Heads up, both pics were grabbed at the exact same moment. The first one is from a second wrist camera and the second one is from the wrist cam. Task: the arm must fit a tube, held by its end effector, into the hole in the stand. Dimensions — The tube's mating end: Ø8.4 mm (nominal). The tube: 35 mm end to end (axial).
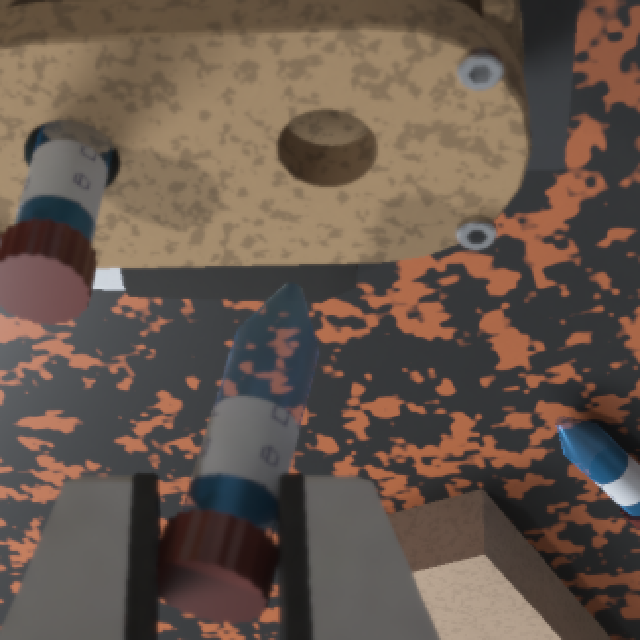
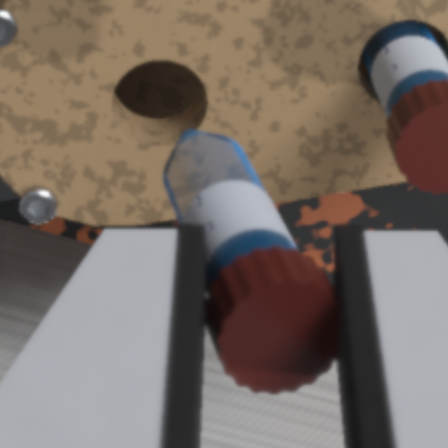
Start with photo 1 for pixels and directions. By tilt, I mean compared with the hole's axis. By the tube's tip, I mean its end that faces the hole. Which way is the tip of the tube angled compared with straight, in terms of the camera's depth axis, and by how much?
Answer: Toward the camera, 2°
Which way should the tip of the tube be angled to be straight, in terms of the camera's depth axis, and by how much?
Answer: Away from the camera, 2°
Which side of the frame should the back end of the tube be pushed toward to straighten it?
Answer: Right
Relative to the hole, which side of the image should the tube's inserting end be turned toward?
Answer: Left
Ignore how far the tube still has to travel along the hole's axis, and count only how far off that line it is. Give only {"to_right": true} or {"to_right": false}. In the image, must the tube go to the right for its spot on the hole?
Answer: {"to_right": true}
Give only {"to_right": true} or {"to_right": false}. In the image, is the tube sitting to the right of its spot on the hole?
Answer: {"to_right": false}
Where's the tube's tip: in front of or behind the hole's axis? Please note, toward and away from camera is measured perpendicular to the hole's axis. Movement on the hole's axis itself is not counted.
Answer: behind
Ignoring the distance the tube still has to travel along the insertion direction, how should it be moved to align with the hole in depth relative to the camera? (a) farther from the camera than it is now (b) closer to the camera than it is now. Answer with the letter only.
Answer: b
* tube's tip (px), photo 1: (292, 289)
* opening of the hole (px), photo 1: (326, 149)
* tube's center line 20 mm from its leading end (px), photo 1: (248, 447)
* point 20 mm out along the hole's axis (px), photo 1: (317, 285)
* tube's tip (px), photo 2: (189, 138)
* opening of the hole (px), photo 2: (159, 103)
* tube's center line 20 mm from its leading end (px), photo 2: (236, 238)
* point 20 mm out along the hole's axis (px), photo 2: (168, 193)
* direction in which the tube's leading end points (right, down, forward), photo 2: [-0.22, -0.42, 0.88]
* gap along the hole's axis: 16.7 mm
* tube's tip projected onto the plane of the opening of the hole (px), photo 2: (180, 68)
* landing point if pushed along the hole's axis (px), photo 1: (302, 178)
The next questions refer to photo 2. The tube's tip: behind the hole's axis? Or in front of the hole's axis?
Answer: in front
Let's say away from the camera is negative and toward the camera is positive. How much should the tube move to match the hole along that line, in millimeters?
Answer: -4.1 mm
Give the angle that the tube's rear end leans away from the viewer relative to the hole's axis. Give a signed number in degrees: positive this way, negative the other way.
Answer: -1
